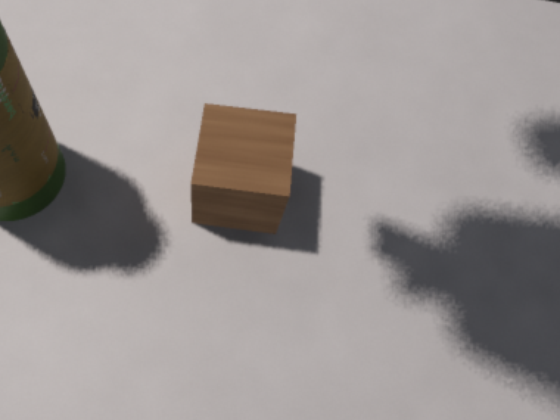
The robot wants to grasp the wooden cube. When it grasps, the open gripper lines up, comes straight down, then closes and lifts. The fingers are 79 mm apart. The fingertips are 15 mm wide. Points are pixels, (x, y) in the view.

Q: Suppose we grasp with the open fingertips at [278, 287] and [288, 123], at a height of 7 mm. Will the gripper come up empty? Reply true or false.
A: false
